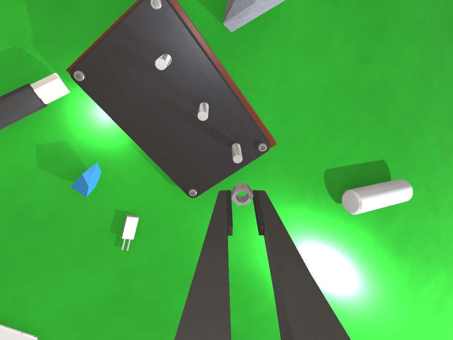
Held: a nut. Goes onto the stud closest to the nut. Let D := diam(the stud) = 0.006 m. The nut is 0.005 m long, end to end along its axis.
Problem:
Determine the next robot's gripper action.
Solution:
It's lined up and straight, so push it straight on.
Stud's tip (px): (237, 159)
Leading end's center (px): (241, 191)
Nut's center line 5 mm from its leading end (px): (242, 197)
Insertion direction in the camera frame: [-0.02, -0.49, 0.87]
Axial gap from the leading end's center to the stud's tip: 34.6 mm
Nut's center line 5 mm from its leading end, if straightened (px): (242, 197)
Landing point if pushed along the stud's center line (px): (237, 159)
